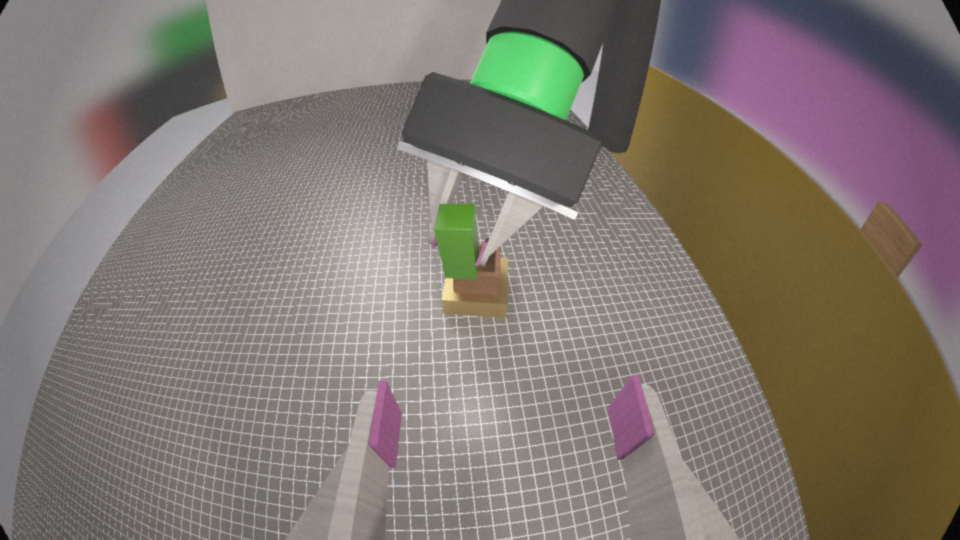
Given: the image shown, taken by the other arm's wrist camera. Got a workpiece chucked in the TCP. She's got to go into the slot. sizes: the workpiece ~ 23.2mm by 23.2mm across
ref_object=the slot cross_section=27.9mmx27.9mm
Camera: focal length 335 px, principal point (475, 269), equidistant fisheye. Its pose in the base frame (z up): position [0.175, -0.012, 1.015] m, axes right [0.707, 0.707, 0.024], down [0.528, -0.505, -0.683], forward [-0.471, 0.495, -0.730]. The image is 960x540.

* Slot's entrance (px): (477, 258)
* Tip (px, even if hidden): (462, 266)
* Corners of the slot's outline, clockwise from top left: (461, 244), (496, 247), (495, 272), (458, 270)
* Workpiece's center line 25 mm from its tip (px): (459, 244)
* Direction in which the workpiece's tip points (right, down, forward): [0.06, 0.59, 0.81]
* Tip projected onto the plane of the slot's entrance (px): (462, 270)
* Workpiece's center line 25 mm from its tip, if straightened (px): (462, 241)
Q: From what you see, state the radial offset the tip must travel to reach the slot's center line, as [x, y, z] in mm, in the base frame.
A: [-1.3, 17.4, 0.0]
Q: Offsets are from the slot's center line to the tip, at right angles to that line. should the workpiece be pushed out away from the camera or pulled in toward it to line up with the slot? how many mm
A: pushed out away from the camera, 13.3 mm
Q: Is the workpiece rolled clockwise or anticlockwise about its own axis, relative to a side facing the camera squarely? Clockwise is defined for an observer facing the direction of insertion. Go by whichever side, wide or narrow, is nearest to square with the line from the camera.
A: Clockwise
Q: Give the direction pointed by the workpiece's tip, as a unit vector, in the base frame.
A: [-0.03, 0.15, -0.99]
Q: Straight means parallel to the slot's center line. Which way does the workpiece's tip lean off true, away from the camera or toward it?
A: Away
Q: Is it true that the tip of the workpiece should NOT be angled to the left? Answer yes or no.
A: no
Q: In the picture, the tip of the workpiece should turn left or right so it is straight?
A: left
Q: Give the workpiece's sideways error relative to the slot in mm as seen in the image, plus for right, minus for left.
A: -11.4 mm
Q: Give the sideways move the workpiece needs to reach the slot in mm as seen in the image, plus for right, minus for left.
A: +11.4 mm
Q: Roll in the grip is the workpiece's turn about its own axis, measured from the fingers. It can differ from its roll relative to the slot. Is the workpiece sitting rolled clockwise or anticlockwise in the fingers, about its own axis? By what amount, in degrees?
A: 14 deg anticlockwise
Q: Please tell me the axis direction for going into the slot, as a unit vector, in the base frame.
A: [0.00, 0.00, -1.00]
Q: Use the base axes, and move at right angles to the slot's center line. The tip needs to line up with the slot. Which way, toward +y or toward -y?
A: +y
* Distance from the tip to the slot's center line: 17.5 mm
